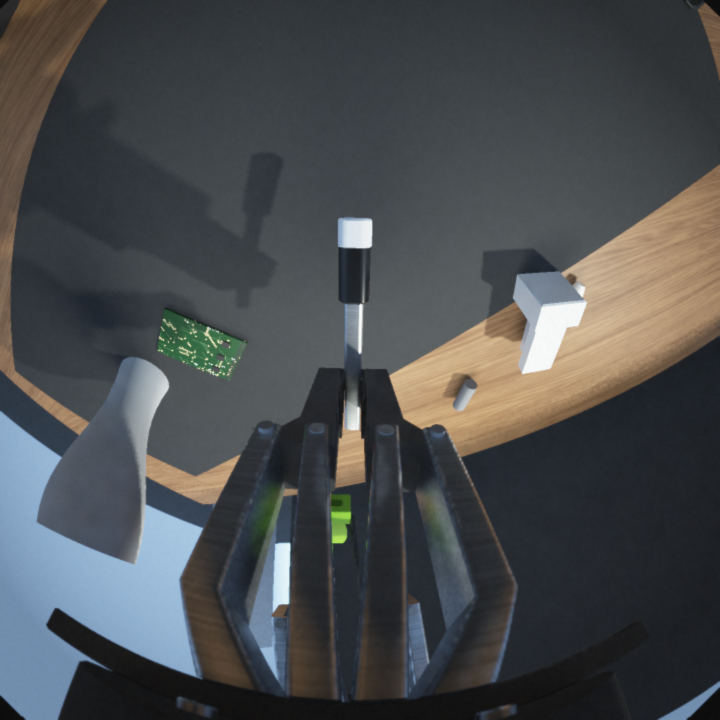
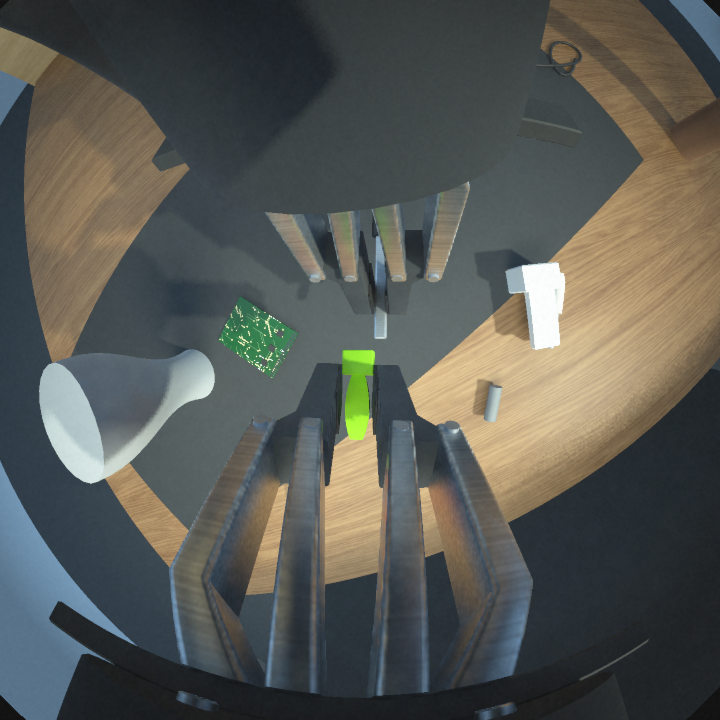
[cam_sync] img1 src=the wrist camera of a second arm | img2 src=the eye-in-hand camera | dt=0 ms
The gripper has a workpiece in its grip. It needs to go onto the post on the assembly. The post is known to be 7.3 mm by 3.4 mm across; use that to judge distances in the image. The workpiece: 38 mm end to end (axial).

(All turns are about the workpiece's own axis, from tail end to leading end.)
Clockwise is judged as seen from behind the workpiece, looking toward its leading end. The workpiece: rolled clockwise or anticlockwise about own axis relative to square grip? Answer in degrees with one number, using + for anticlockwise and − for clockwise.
7
